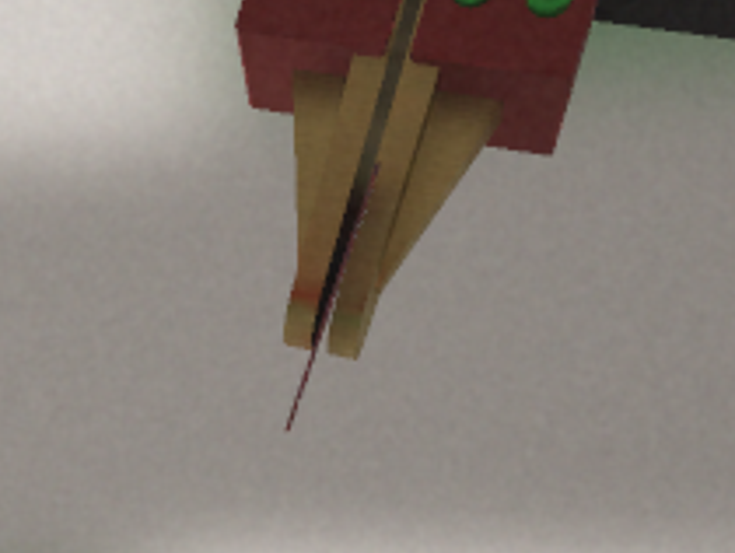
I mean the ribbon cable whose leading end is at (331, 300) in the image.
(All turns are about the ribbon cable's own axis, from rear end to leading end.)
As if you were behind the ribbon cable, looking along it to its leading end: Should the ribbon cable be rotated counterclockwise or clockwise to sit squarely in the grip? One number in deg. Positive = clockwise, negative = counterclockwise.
4

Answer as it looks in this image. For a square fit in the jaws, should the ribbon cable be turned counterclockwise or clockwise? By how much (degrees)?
counterclockwise, 4°

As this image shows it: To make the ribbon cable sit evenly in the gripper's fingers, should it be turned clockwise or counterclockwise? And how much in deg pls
counterclockwise, 4°
